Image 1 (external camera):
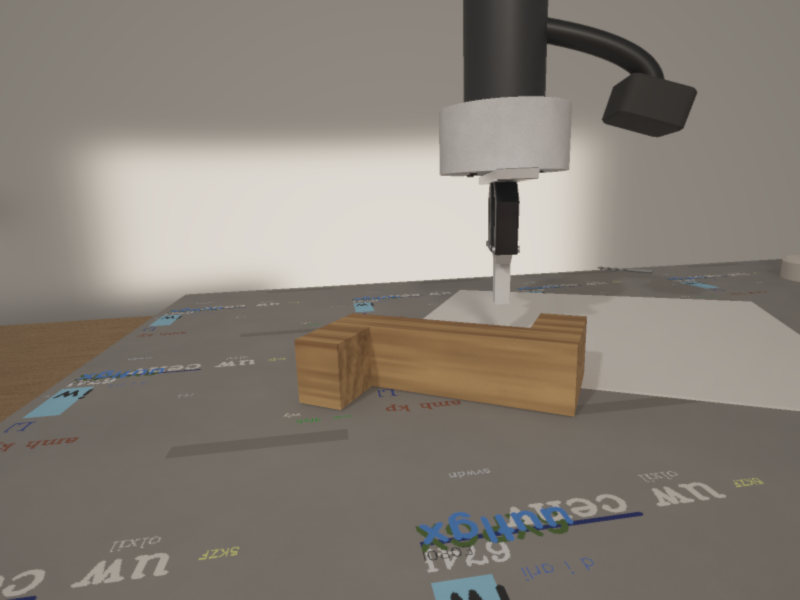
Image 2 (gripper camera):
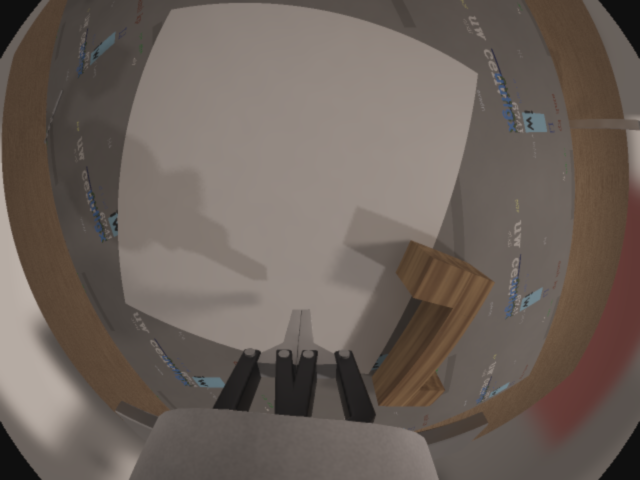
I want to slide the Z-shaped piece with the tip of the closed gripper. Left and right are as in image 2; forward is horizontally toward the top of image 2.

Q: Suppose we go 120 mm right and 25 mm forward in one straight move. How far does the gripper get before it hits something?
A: About 58 mm
